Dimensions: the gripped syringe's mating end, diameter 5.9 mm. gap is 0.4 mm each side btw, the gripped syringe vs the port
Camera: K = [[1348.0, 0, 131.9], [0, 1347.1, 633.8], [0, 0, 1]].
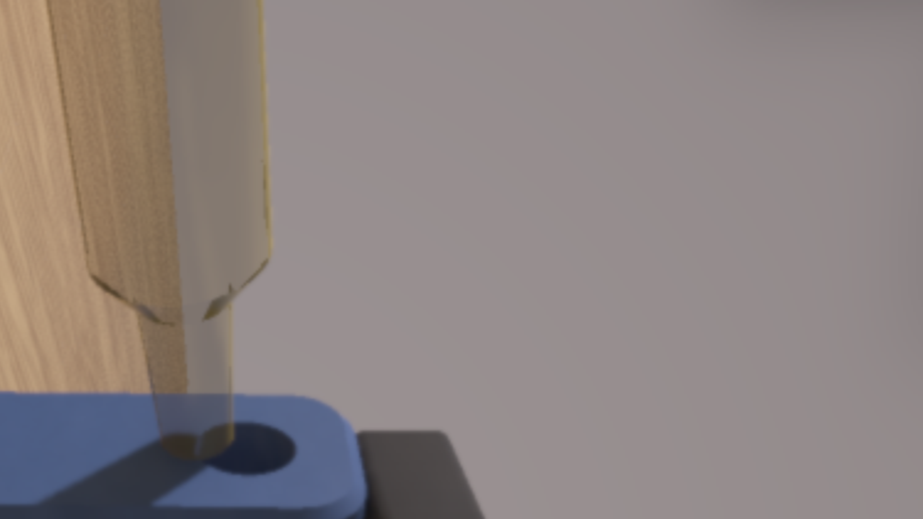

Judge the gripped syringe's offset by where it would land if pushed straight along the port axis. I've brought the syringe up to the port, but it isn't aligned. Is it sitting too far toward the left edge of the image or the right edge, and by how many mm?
The left edge, 3 mm
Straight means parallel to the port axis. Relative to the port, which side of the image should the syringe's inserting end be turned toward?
Left
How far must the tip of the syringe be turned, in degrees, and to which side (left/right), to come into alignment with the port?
6 degrees, left
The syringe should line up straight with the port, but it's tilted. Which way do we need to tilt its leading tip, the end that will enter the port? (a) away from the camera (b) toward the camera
b
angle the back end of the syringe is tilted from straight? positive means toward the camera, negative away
+8°
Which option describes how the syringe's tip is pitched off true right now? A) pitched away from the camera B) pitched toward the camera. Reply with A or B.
A
